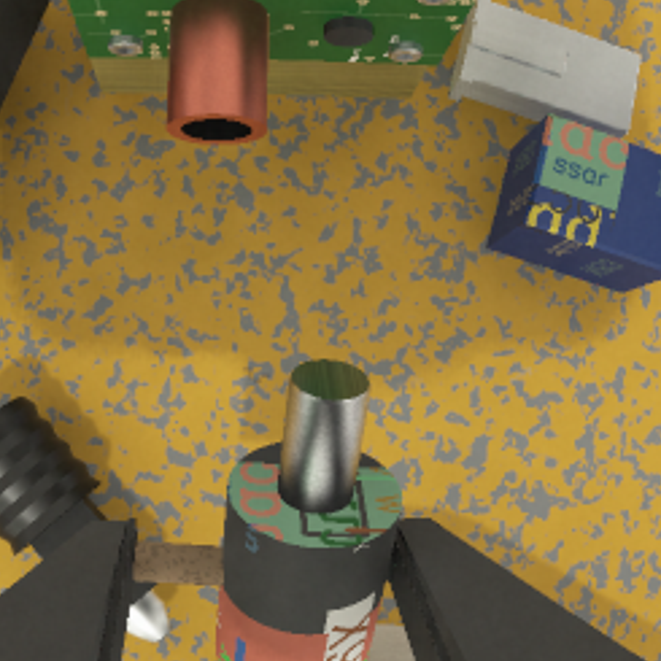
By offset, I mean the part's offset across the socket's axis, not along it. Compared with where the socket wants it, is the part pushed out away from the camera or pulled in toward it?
Pulled in
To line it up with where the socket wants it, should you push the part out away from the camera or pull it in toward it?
Push out
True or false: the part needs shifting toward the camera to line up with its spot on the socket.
False
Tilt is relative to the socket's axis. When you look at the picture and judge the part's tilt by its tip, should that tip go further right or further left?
The tip should go further left.
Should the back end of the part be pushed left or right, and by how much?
Right, 4°
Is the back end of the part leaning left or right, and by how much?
Left, 4°
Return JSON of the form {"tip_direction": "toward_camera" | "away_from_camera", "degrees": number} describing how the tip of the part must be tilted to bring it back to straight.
{"tip_direction": "away_from_camera", "degrees": 34}
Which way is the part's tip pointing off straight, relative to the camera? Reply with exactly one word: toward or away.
toward
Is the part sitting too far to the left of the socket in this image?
No
